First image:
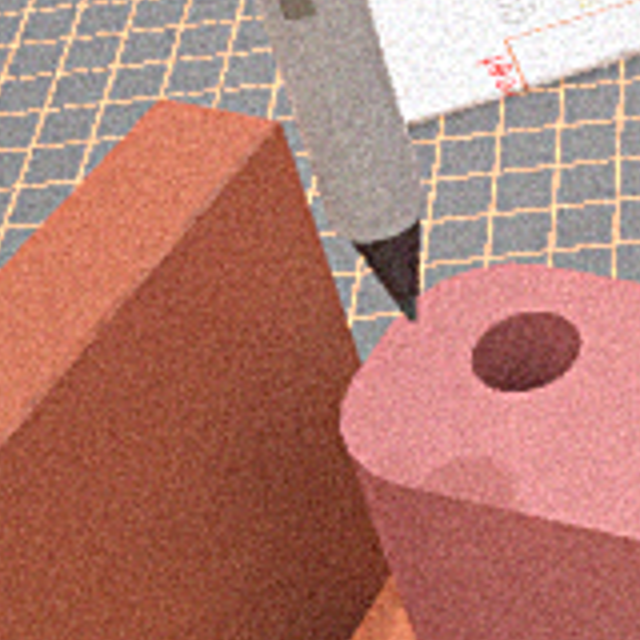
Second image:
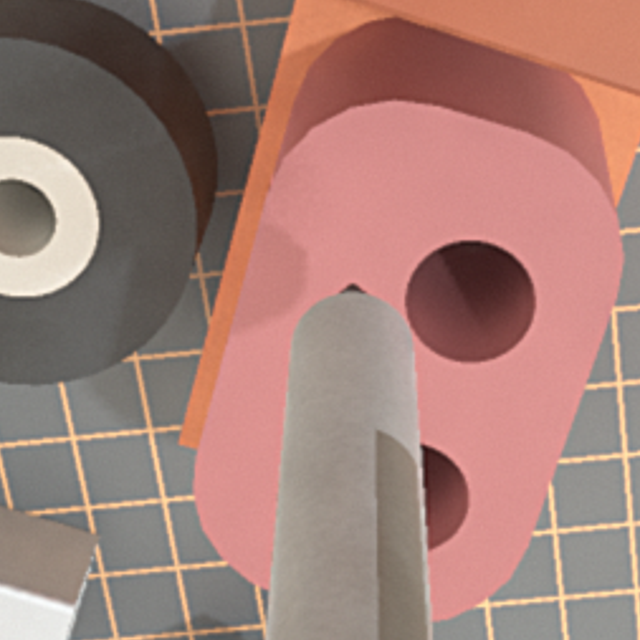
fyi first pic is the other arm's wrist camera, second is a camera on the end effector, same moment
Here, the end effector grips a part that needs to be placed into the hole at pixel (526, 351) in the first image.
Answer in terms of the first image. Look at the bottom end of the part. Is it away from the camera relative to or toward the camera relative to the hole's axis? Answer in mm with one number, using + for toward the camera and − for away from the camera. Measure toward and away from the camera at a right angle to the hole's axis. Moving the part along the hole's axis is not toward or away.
6
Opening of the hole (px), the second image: (470, 302)
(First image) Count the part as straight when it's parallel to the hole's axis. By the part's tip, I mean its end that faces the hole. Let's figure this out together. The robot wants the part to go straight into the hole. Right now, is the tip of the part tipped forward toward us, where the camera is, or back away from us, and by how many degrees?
Forward toward us, 3 degrees.
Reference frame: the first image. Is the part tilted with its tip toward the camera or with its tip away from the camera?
It's tilted 3° with its tip toward the camera.
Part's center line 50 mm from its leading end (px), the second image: (350, 557)
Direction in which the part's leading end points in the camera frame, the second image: [-0.05, -0.43, 0.90]
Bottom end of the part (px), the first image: (413, 319)
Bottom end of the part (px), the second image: (352, 288)
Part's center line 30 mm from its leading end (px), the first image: (338, 80)
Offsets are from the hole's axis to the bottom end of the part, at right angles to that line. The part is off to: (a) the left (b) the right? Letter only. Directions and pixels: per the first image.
a
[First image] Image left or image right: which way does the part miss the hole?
Image left
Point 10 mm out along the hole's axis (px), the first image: (508, 285)
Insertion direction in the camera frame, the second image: [0.00, -0.45, 0.89]
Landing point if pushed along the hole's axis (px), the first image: (445, 421)
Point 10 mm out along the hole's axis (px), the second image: (470, 343)
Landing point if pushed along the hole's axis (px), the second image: (361, 229)
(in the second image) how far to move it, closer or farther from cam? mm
farther, 6 mm
